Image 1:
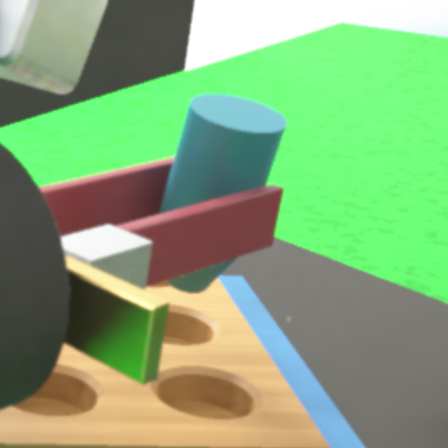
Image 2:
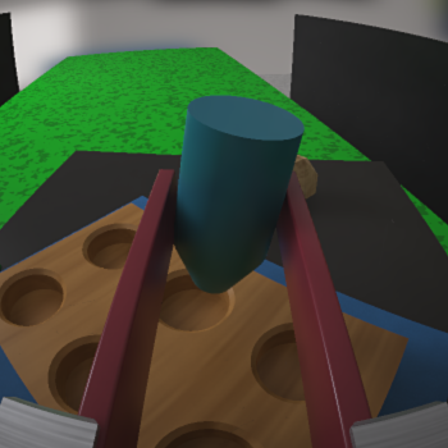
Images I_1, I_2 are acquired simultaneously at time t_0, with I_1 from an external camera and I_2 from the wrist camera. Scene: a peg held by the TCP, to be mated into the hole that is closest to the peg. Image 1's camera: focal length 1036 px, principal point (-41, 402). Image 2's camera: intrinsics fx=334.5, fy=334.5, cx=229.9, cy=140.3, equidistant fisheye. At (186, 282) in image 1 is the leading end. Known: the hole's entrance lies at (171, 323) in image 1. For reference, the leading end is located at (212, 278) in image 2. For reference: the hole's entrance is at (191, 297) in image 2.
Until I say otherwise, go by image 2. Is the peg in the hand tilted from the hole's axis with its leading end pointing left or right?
Left
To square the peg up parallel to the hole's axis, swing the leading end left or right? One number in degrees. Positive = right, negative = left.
9
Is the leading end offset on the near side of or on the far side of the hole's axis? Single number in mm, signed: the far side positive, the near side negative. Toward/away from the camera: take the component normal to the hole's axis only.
-8.6
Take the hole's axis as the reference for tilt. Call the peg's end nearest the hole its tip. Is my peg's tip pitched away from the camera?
Yes.
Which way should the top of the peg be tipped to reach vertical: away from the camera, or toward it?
away
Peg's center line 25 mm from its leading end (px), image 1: (207, 213)
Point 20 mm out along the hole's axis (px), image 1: (180, 269)
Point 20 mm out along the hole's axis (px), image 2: (188, 262)
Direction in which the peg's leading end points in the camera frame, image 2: [-0.17, 0.90, 0.41]
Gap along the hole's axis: 20.2 mm
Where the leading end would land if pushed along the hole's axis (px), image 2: (214, 313)
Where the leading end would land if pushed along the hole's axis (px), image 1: (177, 338)
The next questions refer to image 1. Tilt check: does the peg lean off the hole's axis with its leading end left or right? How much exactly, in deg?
7° left
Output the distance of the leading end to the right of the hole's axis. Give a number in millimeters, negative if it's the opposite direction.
2.6
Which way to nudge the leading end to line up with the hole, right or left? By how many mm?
2.6 mm left
